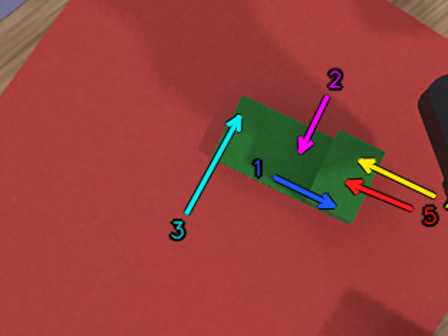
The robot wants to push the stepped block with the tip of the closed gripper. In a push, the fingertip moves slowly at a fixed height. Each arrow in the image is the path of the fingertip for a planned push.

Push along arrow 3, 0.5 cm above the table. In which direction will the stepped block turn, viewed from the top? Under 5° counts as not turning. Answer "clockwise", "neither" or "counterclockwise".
clockwise
